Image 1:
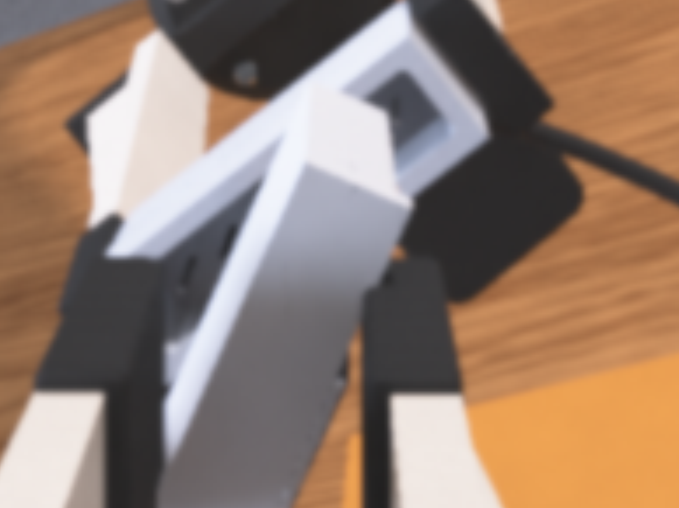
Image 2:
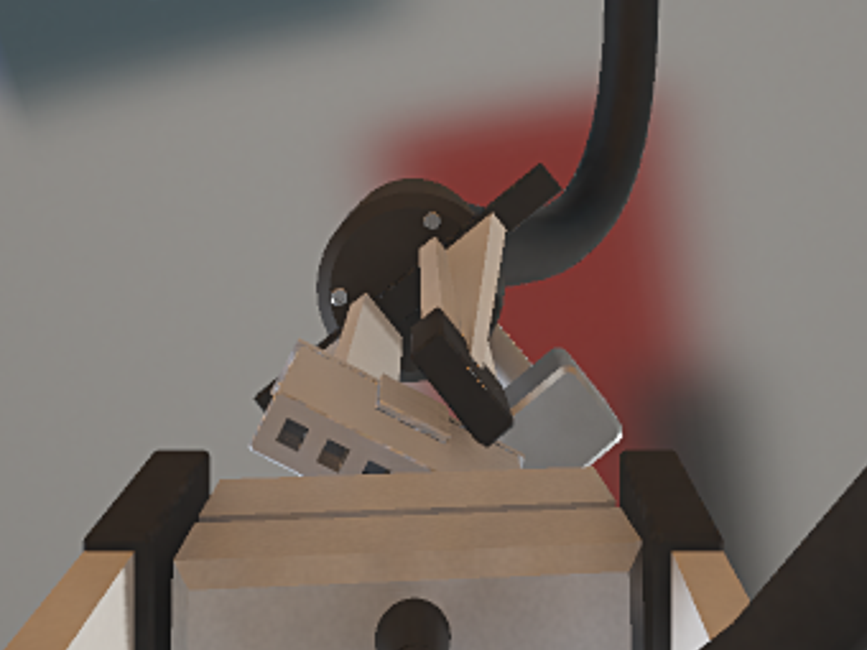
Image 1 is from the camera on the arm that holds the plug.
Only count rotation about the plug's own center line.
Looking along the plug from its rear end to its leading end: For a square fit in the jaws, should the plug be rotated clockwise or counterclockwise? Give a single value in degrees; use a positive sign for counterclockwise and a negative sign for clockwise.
+24
